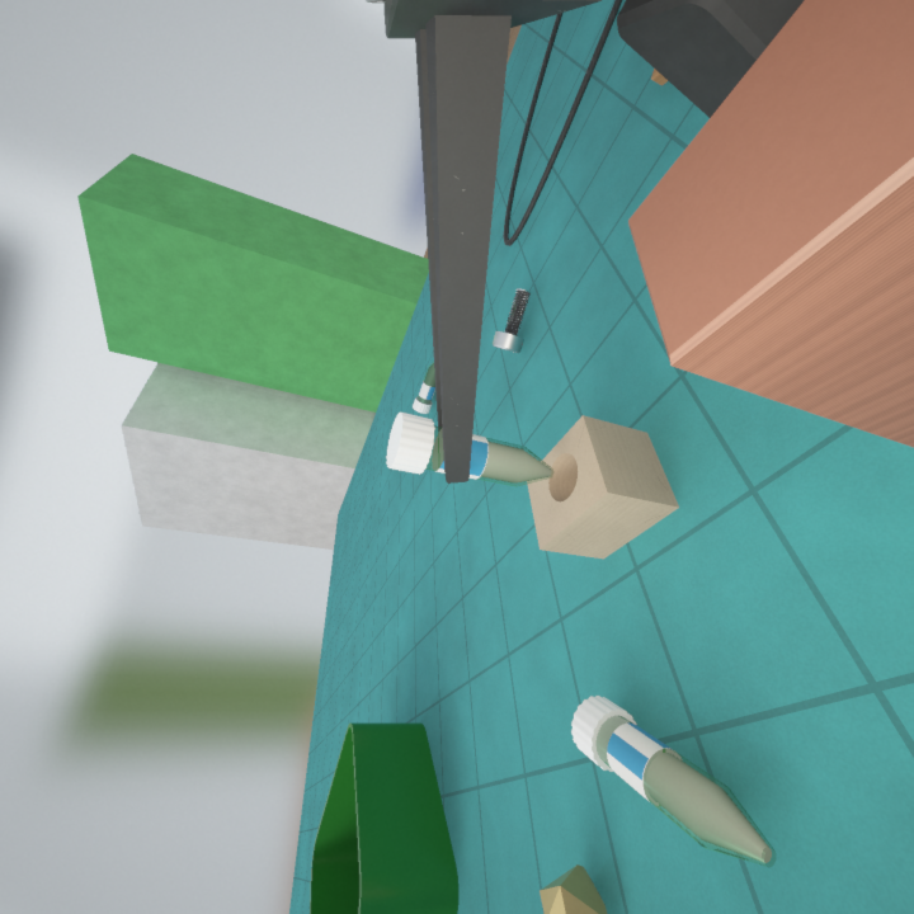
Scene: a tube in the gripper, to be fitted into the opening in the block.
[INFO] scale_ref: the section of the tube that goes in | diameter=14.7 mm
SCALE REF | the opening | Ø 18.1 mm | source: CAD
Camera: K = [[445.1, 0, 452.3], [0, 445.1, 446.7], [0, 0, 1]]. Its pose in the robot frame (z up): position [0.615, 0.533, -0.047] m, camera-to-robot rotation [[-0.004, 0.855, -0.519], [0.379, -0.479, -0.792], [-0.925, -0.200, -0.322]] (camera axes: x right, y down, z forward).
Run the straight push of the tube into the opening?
Yes. It's lined up and straight, so guide it straight in.

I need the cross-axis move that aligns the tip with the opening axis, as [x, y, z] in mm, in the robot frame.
[1.0, 0.5, 0.0]

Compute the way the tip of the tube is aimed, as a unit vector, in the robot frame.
[0.00, 0.00, -1.00]

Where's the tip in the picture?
(551, 473)

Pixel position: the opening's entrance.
(562, 477)

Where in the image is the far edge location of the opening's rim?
(549, 474)

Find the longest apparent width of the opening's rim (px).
49

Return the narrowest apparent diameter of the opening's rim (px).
28

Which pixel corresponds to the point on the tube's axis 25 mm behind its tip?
(489, 460)

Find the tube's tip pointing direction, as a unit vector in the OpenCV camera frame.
[0.93, 0.20, 0.32]

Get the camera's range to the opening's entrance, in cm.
16.8 cm

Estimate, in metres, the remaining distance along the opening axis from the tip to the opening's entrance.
0.004 m

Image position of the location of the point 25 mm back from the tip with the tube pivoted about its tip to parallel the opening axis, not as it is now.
(489, 459)

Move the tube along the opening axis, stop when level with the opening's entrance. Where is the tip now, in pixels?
(561, 475)

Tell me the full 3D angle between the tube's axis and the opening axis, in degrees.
0
